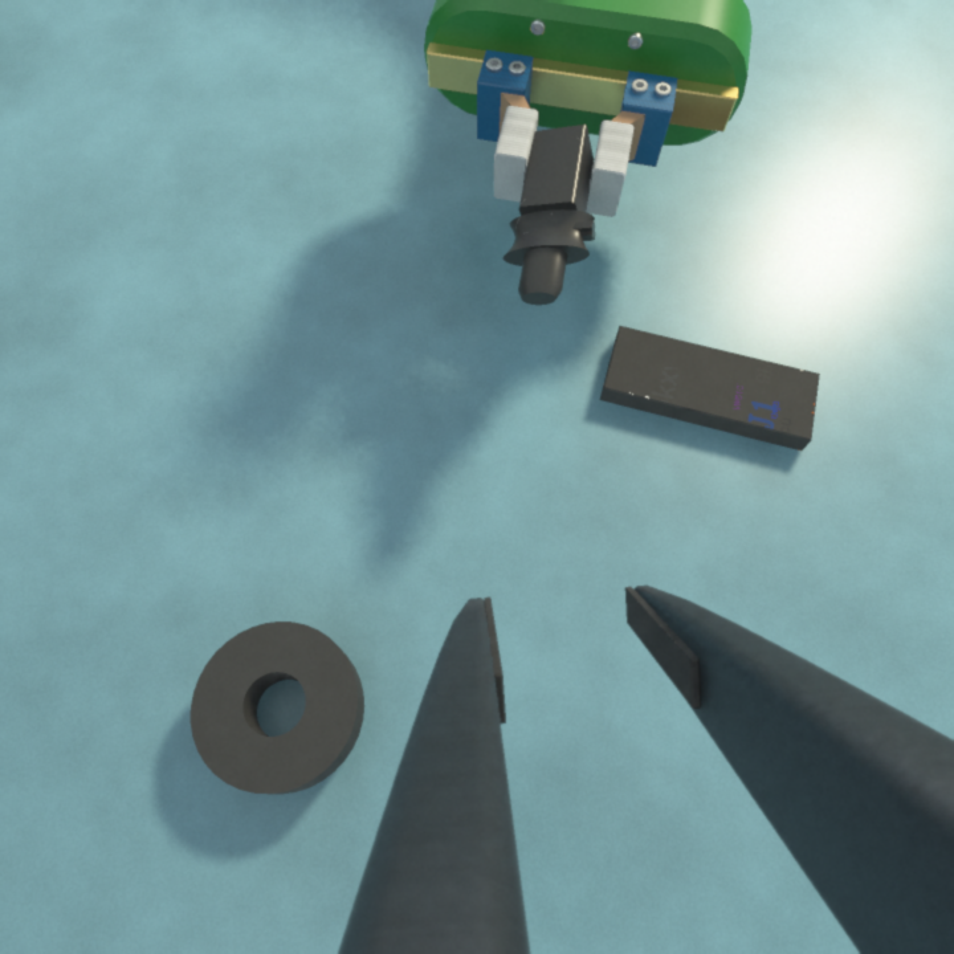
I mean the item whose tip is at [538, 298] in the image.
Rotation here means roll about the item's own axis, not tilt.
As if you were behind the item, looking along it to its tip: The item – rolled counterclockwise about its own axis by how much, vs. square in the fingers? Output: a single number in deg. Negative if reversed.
-18
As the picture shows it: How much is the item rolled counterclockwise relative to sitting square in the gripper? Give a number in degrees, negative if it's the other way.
18
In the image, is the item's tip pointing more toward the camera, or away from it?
Toward
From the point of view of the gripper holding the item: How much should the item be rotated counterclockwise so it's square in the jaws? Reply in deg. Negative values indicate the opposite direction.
18
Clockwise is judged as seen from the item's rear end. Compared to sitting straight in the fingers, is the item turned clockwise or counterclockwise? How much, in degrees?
Clockwise, 18 deg
